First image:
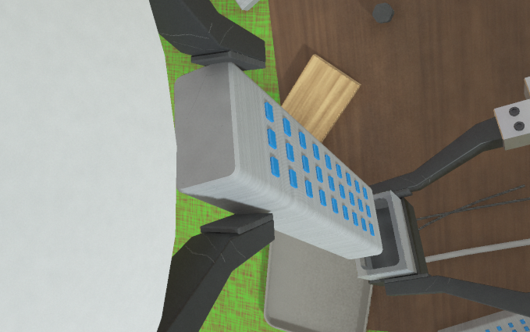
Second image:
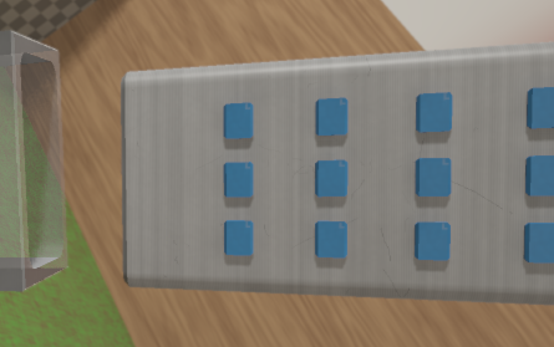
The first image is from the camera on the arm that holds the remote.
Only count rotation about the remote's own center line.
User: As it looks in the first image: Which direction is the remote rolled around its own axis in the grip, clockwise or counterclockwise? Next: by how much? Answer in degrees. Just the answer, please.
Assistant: counterclockwise, 13.6 degrees
